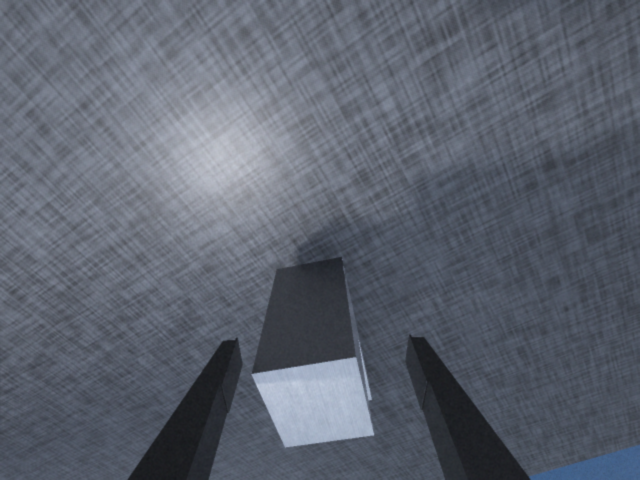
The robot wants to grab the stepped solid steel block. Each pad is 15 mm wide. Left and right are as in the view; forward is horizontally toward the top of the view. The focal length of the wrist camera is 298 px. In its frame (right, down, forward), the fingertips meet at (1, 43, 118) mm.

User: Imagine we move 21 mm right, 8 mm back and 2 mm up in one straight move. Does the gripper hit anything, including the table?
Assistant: Yes

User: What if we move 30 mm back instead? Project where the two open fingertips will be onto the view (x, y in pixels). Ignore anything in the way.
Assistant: (248, 401) and (398, 398)

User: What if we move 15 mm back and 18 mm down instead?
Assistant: (253, 345) and (392, 343)

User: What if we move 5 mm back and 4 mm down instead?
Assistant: (244, 352) and (403, 350)

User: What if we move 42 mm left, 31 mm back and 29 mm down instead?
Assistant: (180, 352) and (305, 350)
